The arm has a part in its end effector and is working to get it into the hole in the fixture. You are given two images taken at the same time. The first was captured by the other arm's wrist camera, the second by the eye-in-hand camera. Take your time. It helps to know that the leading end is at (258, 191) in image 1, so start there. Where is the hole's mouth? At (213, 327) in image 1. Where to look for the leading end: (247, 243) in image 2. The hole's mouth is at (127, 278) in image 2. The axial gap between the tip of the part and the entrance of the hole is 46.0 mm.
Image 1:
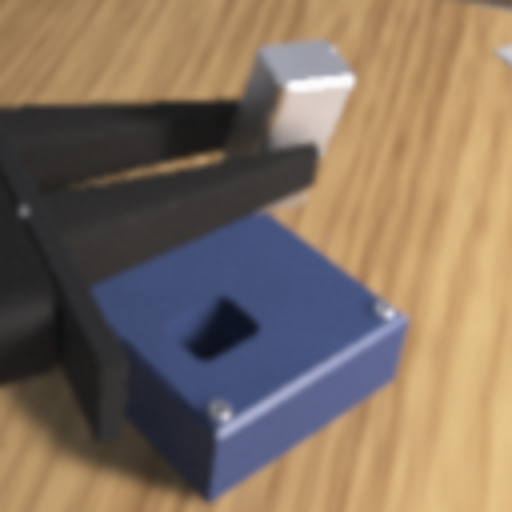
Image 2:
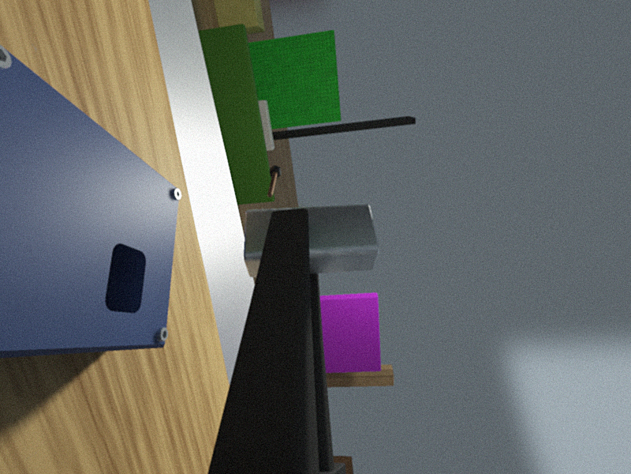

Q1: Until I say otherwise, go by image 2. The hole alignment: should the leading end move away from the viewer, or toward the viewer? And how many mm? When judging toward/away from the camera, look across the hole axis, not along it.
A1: toward, 3.3 mm

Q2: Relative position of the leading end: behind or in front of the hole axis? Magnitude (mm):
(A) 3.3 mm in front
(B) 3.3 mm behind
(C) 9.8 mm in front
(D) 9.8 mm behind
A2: B

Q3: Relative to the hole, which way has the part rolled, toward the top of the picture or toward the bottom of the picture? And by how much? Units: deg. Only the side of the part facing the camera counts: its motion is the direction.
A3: up, 16.1°

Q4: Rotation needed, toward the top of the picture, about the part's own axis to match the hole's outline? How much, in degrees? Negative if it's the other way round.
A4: -16.1

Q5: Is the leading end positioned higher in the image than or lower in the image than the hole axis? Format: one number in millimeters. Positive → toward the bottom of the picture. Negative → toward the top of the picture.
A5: -9.8

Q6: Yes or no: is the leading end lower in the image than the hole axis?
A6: no

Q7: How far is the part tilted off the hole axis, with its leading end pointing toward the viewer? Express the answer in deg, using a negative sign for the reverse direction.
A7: 10.2

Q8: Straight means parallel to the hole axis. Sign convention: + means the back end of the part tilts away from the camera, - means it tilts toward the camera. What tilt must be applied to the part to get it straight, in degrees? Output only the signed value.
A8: -10.2
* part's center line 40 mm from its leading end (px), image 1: (299, 80)
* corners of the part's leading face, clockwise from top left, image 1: (213, 176), (279, 166), (303, 205), (237, 216)
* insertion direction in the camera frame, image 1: [-0.04, 0.84, 0.53]
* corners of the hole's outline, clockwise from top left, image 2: (114, 240), (147, 253), (139, 313), (103, 310)
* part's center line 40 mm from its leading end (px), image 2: (355, 237)
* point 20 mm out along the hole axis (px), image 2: (177, 275)
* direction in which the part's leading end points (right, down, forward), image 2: [-1.00, 0.05, -0.06]
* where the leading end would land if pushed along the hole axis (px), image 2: (132, 252)
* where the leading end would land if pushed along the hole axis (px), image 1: (240, 314)
